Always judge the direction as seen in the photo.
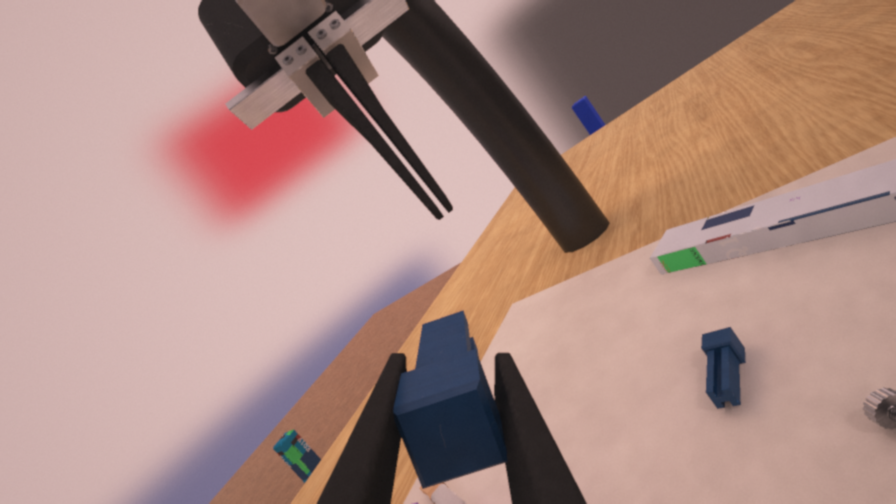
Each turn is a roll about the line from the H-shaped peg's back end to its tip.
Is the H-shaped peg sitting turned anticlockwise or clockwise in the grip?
anticlockwise
